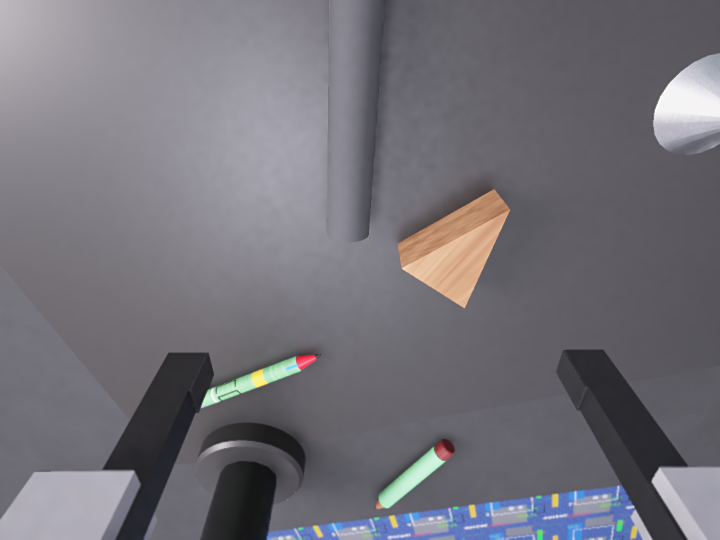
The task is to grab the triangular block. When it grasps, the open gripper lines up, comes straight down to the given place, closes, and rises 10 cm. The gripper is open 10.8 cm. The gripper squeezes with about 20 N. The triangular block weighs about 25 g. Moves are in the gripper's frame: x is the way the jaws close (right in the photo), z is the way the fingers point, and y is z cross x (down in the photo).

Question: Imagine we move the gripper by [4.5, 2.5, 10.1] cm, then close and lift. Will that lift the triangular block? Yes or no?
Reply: No
